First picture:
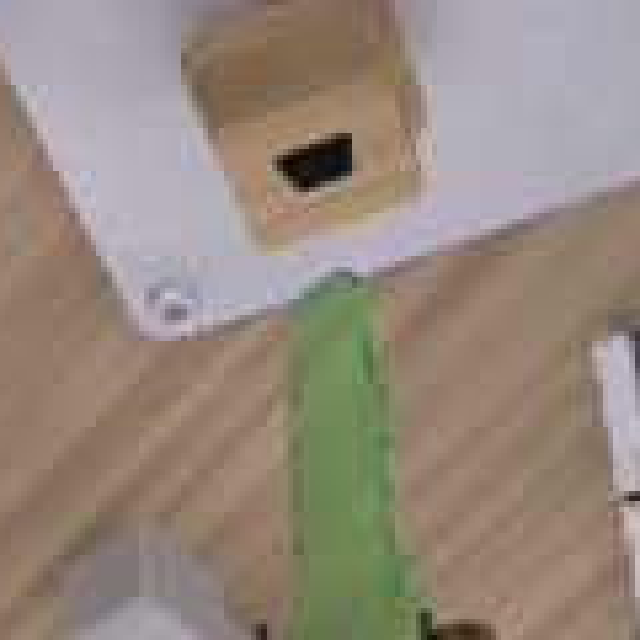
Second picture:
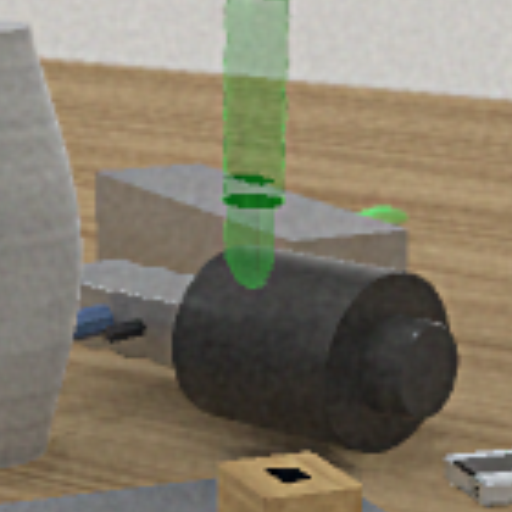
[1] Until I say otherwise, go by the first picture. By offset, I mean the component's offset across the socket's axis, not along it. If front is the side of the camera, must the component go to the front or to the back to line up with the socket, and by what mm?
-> To the back, 6 mm.
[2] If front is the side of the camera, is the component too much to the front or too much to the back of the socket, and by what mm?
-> Too much to the front, 6 mm.
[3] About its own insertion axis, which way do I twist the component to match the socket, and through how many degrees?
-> Clockwise, through 16 degrees.
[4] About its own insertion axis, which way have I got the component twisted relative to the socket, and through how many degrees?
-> Counterclockwise, through 16 degrees.
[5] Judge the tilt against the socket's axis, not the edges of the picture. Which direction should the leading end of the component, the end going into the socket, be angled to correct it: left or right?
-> left
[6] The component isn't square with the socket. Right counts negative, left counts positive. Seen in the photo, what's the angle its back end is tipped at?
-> 4°
